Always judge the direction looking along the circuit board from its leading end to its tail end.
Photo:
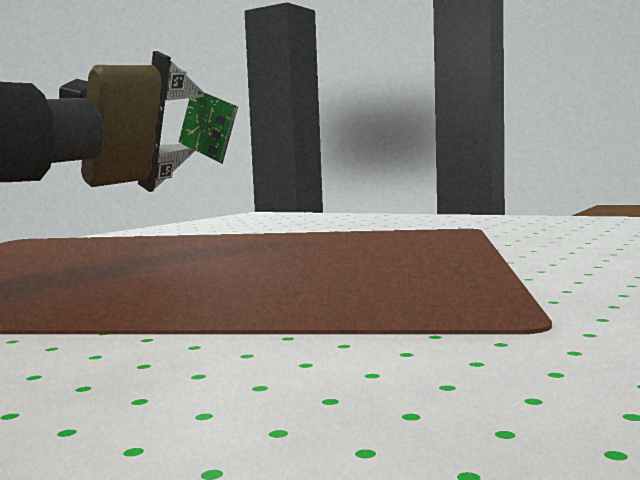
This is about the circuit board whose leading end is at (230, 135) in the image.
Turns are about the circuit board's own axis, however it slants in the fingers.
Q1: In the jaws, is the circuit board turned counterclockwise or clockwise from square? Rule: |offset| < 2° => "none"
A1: Clockwise
